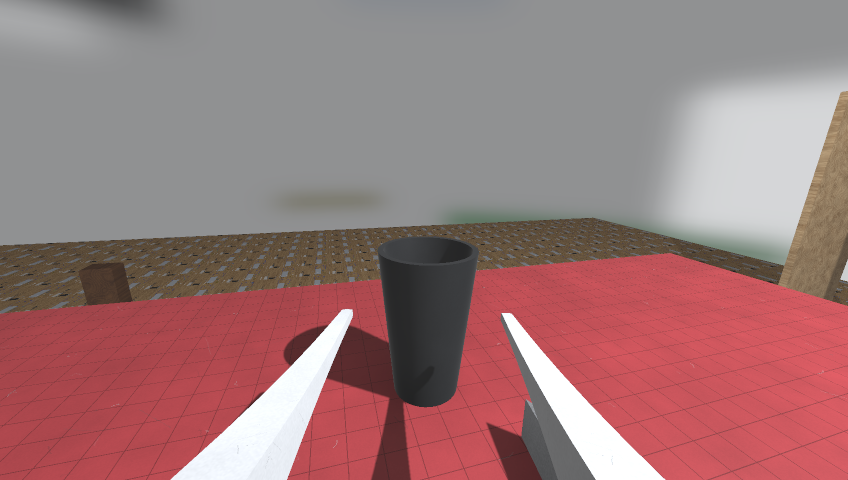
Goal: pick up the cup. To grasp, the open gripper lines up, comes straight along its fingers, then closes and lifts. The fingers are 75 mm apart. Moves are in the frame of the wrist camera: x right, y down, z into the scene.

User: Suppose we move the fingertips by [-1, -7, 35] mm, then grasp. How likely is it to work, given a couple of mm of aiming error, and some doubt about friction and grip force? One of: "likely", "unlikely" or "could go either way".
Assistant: likely
